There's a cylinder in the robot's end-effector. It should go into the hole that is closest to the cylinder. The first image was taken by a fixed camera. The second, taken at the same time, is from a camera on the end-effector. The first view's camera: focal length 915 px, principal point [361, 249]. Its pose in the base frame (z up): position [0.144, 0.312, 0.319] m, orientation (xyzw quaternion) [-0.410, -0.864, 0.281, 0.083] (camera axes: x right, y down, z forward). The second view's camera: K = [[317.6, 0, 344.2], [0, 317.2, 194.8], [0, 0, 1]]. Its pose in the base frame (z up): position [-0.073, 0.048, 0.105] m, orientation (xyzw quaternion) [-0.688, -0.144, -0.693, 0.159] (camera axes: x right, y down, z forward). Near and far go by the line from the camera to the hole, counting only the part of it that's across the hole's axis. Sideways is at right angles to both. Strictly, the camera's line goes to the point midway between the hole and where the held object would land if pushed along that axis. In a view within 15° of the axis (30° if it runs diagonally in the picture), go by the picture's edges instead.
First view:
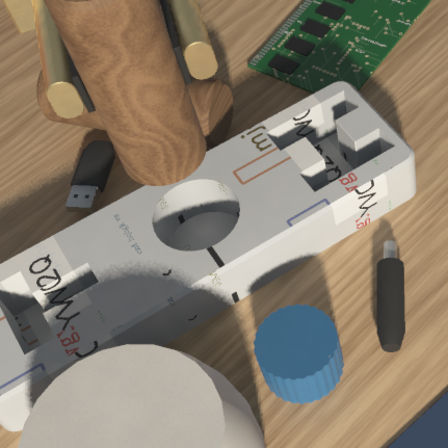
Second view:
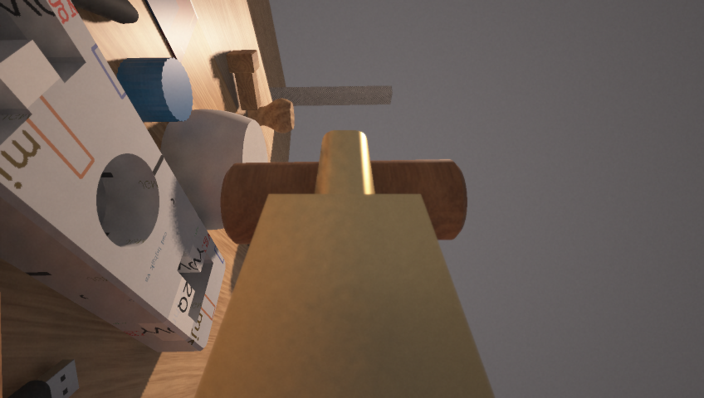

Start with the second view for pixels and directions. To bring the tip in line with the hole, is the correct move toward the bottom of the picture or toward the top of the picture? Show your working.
Tip at [233, 203], hole at [132, 200]
Gap along the axis ≈ 38.2 mm
Pushed straight in, it lands at [134, 205]
Its miss has a component of 4.6 px toward the bottom of the picture
Scale that way ≈ 2.6 px/mm
Offset = 4.6 / 2.6 = 1.8 mm
So: Up

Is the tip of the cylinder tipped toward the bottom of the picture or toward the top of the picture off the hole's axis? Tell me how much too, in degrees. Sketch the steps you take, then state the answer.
Tip at [233, 203]
50 mm back along its center line: [362, 201]
If it were straight, that would be at [362, 201]
The difference has a component of 0.0 px toward the bottom of the picture
At about 2.56 px/mm, that's 0.0 / 2.56 = 0.0 mm
Its back end leans asin(0.0 / 50) = 0° that way
So: 0°
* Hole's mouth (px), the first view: [196, 214]
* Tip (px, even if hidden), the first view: [166, 156]
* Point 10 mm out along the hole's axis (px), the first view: [190, 199]
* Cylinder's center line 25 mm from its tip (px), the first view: [147, 110]
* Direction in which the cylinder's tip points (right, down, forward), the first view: [0.09, 0.55, 0.83]
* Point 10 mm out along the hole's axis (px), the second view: [158, 200]
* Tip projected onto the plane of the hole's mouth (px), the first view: [190, 216]
